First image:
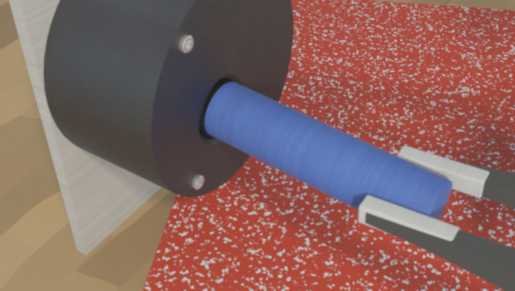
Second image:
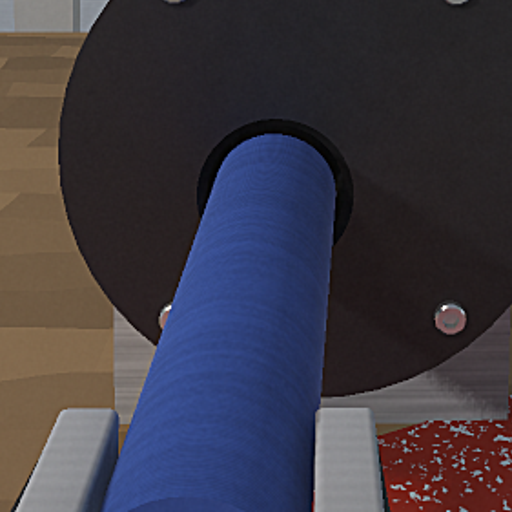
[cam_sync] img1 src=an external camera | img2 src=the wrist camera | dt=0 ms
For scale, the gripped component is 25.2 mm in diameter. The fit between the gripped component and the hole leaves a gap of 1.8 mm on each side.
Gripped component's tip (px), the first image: (223, 109)
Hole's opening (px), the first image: (221, 110)
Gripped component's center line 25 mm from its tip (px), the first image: (270, 131)
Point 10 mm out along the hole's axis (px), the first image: (240, 117)
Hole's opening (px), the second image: (275, 195)
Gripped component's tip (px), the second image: (275, 192)
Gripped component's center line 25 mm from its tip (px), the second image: (262, 254)
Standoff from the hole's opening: 1.0 mm
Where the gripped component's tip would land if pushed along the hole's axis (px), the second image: (275, 190)
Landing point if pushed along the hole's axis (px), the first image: (221, 108)
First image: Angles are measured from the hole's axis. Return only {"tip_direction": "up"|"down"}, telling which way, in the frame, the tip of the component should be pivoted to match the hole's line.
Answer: {"tip_direction": "down"}
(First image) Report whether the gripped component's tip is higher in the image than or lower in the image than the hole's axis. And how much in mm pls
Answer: 0.8 mm higher
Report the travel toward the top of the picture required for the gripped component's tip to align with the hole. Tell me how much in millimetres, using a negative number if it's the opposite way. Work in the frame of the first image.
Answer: -0.8
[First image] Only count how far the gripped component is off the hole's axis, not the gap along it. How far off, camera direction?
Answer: 0.7 mm too close to the camera.
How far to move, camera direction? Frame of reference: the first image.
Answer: 0.7 mm away from the camera.
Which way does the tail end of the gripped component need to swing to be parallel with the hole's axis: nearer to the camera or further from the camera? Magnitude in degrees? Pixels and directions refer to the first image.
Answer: 1° further
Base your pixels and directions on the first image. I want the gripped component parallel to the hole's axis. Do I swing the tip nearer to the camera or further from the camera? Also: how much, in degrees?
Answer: 1° nearer
